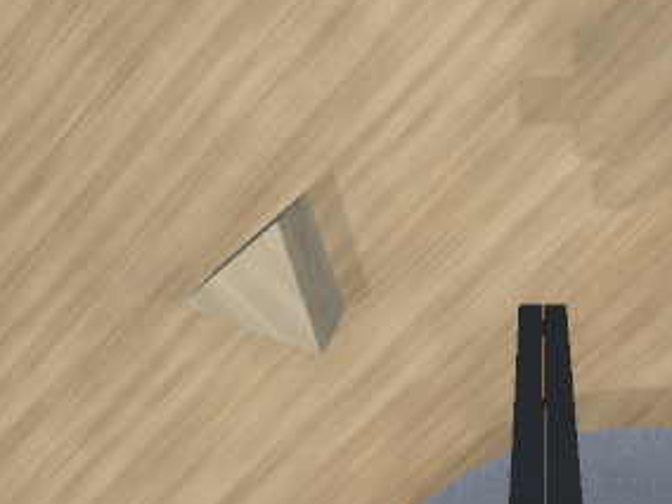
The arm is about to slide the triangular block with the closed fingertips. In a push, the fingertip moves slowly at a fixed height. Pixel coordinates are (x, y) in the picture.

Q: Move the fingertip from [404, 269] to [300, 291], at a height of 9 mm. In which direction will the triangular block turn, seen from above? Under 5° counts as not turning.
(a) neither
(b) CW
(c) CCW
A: b
